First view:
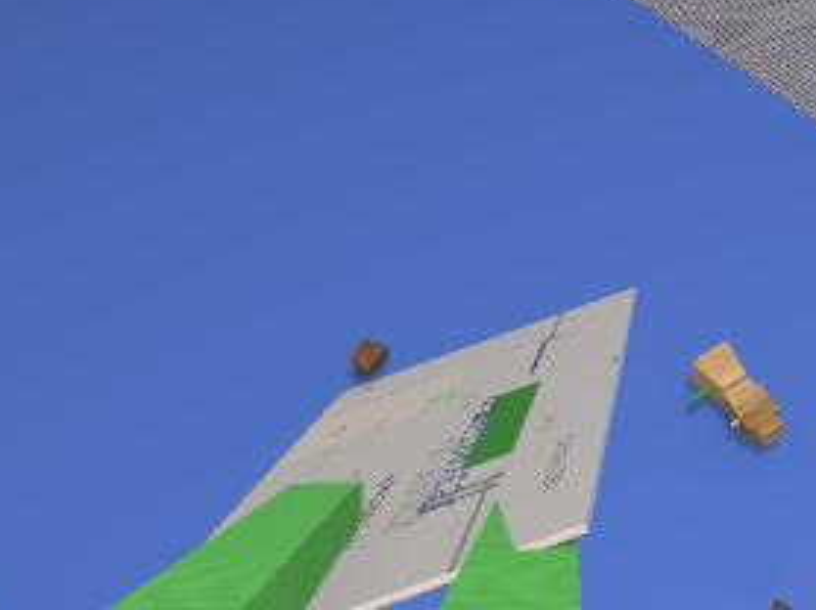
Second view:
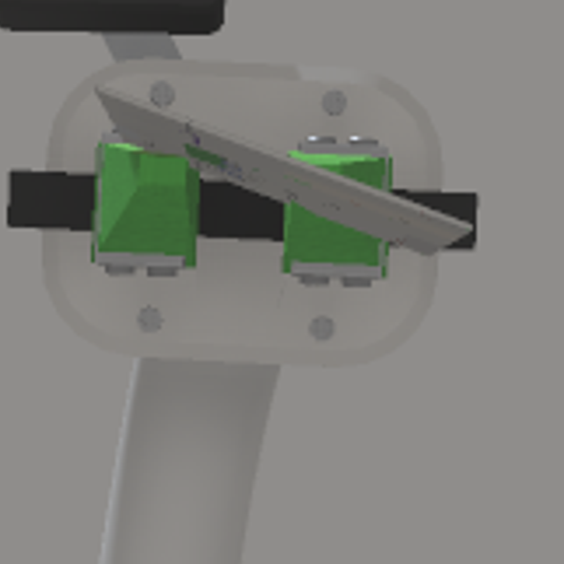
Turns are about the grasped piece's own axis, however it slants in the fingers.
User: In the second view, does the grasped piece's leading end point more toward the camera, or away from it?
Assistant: Toward
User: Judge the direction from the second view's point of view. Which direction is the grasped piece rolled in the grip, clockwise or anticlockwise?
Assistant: Clockwise
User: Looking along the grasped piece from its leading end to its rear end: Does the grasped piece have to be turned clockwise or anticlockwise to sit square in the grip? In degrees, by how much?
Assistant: 18° anticlockwise
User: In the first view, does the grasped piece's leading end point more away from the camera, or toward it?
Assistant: Away
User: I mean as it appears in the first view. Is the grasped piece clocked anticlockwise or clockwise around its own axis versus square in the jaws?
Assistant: Anticlockwise
